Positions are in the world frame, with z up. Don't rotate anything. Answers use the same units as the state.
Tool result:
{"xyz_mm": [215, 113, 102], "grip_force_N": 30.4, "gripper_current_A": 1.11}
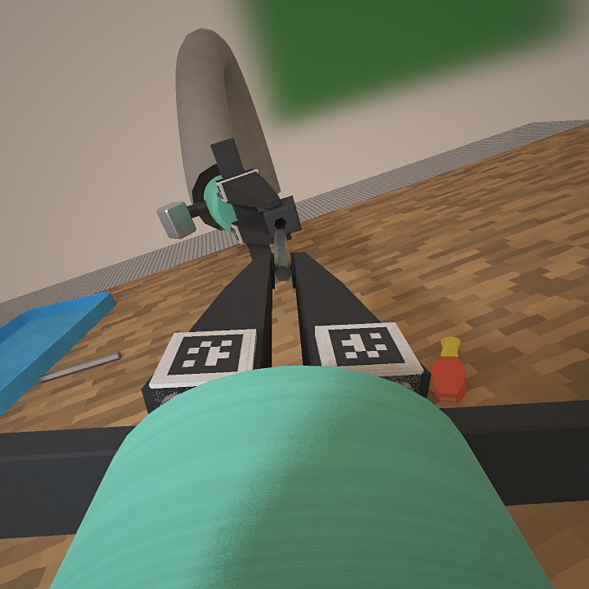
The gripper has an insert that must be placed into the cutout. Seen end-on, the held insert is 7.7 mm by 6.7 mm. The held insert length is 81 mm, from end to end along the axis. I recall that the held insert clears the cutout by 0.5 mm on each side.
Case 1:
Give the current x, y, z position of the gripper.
[215, 113, 102]
